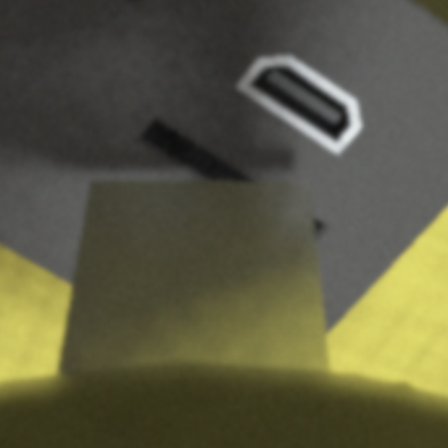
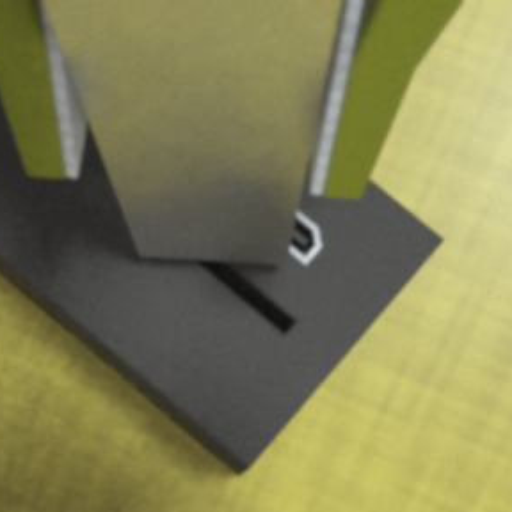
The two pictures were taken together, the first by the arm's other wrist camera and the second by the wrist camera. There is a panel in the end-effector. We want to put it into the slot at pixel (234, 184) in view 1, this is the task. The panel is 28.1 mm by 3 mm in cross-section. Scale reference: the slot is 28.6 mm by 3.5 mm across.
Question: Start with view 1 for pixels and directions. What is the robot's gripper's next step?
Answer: Swing the panel's rear end 2 degrees right, pivoting on its leading end. Turn it 36 degrees clockwise, as seen from its rear end. Shift the panel 5 mm right and 4 mm away from the camera. Then push it straight in.

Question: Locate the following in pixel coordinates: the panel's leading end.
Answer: (199, 190)

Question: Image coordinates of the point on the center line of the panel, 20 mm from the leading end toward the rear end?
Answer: (197, 275)

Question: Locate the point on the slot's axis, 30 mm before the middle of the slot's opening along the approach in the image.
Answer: (245, 310)

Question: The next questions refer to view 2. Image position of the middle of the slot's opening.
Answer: (235, 281)

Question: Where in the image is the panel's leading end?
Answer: (213, 253)

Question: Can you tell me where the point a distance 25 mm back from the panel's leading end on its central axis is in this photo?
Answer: (209, 209)

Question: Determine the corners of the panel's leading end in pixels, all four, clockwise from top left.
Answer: (140, 241), (287, 249), (286, 265), (139, 256)

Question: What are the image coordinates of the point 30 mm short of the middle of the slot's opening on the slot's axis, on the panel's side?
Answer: (242, 237)

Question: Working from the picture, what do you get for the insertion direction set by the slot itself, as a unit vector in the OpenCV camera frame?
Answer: [0.00, 0.09, 1.00]

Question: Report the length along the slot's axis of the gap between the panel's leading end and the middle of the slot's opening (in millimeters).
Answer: 8

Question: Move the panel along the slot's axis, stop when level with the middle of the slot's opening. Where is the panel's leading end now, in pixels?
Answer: (212, 263)

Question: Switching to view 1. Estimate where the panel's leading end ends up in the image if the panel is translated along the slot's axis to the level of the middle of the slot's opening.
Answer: (198, 162)

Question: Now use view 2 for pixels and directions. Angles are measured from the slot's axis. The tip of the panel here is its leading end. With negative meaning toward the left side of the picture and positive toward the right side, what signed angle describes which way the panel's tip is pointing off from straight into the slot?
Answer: +2°

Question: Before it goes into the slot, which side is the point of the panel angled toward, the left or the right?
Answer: It's angled toward the right.

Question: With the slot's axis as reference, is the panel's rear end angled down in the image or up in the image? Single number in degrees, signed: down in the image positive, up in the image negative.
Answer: 0
